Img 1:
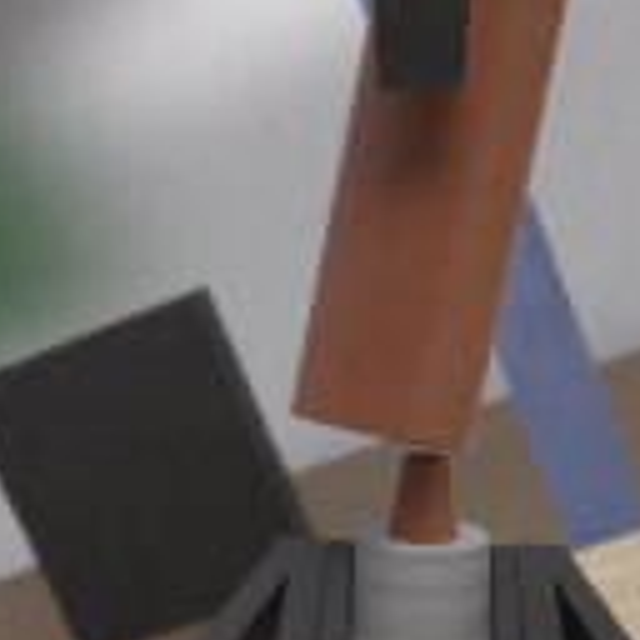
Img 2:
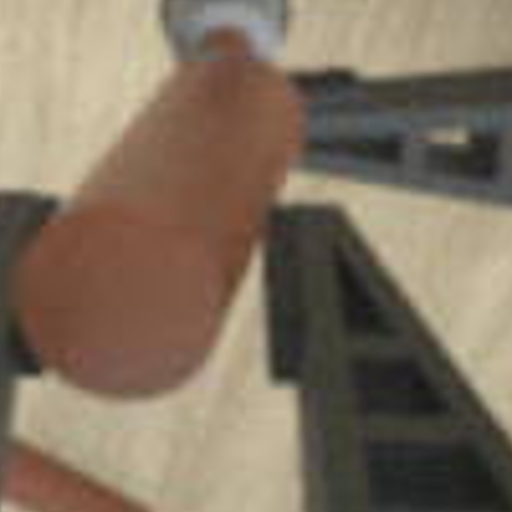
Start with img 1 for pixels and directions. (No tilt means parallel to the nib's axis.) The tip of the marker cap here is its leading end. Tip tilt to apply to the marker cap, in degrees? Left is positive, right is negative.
-10.5°

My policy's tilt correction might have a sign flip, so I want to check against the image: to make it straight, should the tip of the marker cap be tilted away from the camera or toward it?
The tip should be tilted away from the camera.

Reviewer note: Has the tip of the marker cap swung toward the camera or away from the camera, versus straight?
The tip has swung 9.9° toward the camera.

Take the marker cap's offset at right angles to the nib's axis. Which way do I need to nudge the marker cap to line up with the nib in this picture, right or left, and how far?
Right, 4.1 mm

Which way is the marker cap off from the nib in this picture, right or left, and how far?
Left, 4.1 mm
